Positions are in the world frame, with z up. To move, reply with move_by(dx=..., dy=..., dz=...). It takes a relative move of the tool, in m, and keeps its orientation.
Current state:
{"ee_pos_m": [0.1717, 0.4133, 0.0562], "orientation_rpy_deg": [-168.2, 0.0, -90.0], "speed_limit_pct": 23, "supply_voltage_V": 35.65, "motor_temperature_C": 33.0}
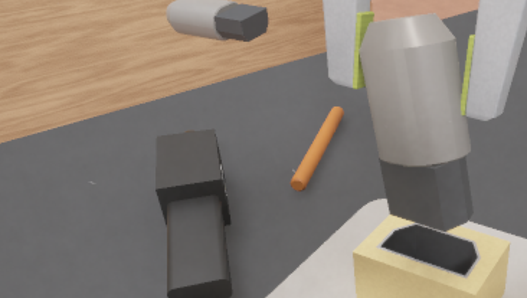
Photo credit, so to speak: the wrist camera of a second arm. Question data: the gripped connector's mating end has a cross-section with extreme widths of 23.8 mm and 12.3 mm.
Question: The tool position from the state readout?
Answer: [0.1717, 0.4133, 0.0562]

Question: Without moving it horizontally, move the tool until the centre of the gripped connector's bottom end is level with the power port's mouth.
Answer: move_by(dx=0.0000, dy=0.0000, dz=-0.0078)
